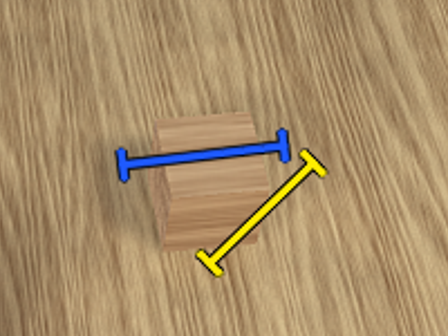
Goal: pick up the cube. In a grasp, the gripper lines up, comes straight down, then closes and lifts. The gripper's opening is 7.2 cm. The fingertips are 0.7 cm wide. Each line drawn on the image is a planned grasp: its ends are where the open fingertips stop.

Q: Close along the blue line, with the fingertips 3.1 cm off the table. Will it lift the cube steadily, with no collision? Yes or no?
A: Yes
